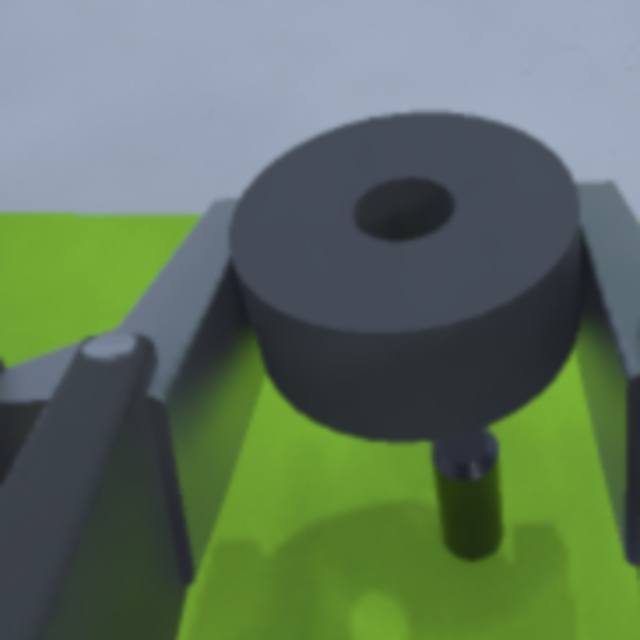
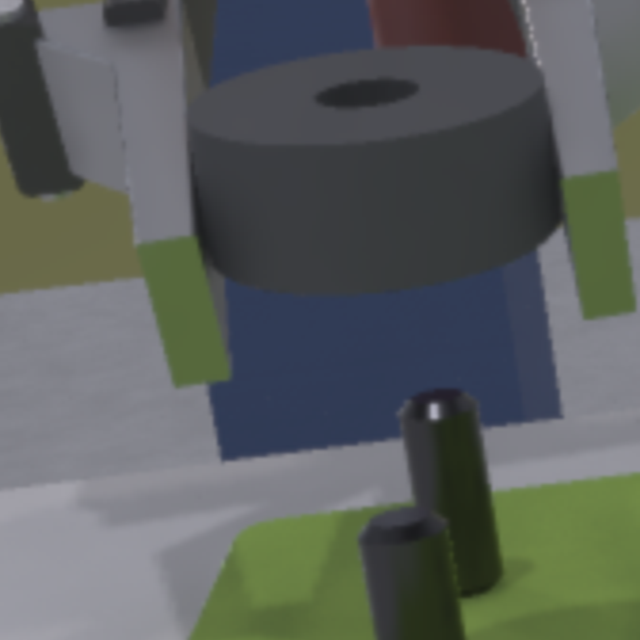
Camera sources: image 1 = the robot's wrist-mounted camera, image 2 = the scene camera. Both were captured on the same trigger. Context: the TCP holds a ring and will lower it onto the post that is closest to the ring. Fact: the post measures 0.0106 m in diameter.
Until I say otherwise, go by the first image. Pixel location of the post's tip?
(464,443)
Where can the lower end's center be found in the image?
(419,319)
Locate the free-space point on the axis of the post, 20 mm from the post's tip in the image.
(455,360)
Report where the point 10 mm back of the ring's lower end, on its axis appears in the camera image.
(411,258)
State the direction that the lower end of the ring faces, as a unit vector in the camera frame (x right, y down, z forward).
[0.08, 0.75, 0.66]
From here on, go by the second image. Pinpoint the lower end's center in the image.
(388,237)
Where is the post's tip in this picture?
(400,516)
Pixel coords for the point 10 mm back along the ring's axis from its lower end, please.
(376,155)
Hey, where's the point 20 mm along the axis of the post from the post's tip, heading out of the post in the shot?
(373,356)
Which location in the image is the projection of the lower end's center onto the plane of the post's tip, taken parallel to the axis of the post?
(431,502)
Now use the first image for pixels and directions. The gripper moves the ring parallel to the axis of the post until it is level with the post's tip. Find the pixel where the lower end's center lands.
(439,464)
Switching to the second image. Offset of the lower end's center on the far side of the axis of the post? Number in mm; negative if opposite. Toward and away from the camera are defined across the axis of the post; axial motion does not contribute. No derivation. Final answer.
3.4
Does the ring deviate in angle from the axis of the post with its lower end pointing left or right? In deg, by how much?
1.0° left
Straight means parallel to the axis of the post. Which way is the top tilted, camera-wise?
Toward the camera.
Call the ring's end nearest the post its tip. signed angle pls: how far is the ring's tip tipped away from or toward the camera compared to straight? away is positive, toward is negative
+5.7°
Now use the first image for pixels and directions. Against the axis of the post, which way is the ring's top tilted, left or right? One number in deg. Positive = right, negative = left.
-0.7
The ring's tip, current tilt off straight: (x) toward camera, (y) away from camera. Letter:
x
